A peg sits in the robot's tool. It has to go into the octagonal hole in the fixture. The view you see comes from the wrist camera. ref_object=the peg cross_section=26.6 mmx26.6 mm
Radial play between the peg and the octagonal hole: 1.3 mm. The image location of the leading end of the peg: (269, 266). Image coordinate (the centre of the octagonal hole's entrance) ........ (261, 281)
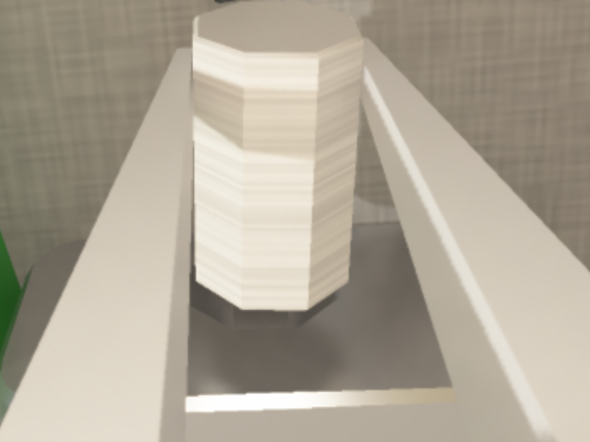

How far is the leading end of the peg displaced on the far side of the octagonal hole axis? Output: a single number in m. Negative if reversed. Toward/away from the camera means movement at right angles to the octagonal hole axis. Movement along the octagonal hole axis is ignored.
-0.0102

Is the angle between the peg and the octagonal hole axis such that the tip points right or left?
Left

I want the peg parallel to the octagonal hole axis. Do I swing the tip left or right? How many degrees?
Right, 3°

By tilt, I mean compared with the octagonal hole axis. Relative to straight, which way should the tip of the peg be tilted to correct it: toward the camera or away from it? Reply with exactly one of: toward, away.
toward

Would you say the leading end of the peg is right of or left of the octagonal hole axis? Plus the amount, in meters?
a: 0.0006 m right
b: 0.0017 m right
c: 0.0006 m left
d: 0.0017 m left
b
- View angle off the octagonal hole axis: 56°
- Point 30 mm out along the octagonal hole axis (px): (254, 143)
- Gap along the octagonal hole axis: 0.0101 m
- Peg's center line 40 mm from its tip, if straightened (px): (260, 60)
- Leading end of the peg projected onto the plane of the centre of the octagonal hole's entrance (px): (271, 313)
